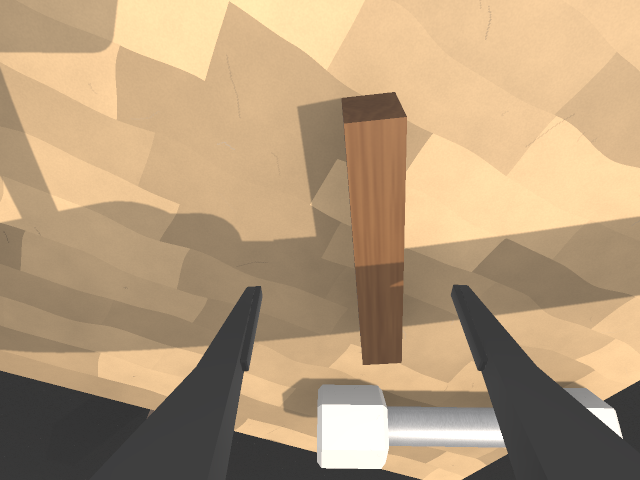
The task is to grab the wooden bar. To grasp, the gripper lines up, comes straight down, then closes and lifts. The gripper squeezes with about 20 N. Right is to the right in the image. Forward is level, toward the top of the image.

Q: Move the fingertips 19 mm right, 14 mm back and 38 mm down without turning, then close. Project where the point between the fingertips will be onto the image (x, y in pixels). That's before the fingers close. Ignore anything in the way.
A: [387, 255]

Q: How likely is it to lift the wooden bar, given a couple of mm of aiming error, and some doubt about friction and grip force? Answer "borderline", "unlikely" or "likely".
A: likely

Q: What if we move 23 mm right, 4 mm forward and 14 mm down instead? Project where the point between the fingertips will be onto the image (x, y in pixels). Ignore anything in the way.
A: [411, 260]
